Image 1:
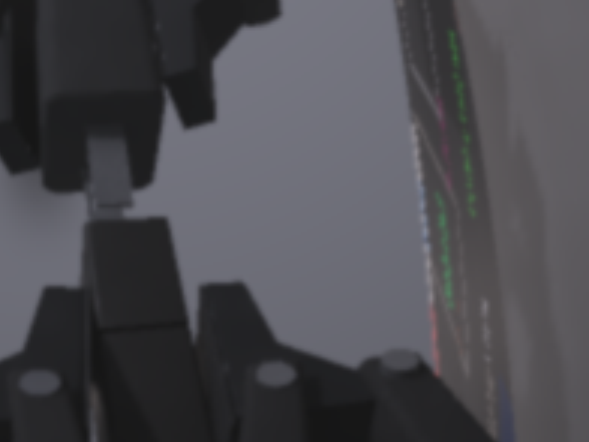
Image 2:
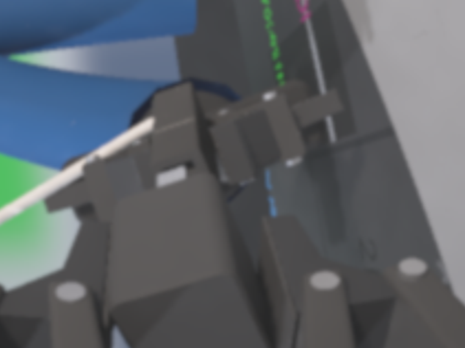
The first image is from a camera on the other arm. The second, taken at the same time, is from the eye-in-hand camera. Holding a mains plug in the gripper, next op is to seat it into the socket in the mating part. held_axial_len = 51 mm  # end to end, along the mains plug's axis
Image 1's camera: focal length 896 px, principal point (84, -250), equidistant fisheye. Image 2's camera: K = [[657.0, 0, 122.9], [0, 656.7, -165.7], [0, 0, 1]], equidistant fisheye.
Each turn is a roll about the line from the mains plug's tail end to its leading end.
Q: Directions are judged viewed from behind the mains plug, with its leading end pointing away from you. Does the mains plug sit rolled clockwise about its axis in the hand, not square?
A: No

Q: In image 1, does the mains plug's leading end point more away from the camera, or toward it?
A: Toward
